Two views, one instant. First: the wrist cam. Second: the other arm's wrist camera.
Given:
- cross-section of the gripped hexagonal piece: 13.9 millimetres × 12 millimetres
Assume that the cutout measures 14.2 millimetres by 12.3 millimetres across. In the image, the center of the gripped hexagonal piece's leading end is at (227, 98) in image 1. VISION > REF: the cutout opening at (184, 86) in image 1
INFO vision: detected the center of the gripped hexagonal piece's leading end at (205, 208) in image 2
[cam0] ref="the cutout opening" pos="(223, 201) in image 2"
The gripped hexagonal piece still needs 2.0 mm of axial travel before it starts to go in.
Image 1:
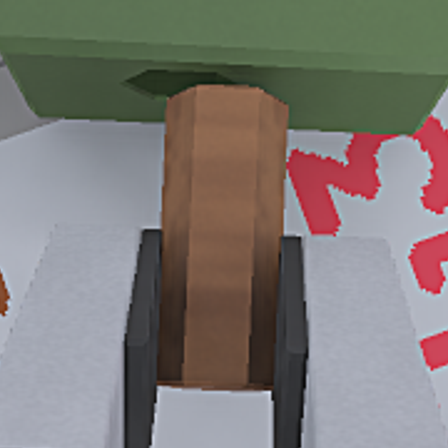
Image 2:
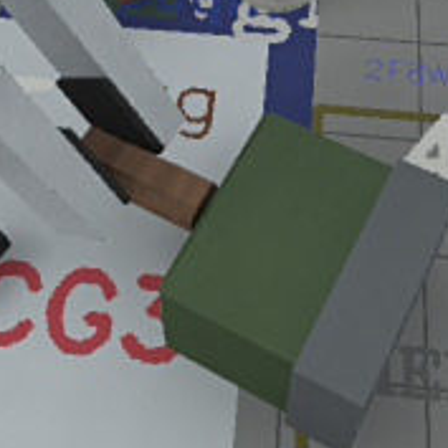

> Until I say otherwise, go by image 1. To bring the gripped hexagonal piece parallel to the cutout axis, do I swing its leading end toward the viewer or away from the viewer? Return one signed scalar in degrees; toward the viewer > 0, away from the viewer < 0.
0
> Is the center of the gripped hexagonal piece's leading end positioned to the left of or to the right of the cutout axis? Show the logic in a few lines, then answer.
Leading end at (227, 98), cutout at (184, 86)
Gap along the axis ≈ 2.0 mm
Pushed straight in, it lands at (228, 81)
Its miss has a component of 44.1 px to the right
Scale that way ≈ 8.72 px/mm
Offset = 44.1 / 8.72 = 5.1 mm
So: right
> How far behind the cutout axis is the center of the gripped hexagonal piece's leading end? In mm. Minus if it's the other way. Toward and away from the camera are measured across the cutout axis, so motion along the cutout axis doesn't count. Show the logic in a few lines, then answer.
Image 1: leading end at (227, 98), cutout at (184, 86)
Image 2: leading end at (205, 208), cutout at (223, 201)
Let g be the gap along the axis, d the offset away from image 1's camera, and s the offset to the right in image 1
s ≈ 5.1 mm
In image 1 it looks 1.0 mm out along the axis: 0.96 g + 0.26 d = 1.0
In image 2 it looks 3.0 mm out along the axis: 0.98 g - 0.2 d + 0.09 s = 3.0
Solving: g = 1.9 mm, d = -3.3 mm
So: -3.3
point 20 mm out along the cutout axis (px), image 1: (176, 257)
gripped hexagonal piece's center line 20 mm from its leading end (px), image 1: (220, 273)
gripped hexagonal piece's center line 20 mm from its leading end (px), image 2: (130, 172)
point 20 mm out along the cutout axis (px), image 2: (149, 165)
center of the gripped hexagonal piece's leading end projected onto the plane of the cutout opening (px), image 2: (212, 212)
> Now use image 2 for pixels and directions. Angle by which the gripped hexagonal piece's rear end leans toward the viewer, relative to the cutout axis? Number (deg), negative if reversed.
0
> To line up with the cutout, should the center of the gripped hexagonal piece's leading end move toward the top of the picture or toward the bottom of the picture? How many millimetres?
3.3 mm up
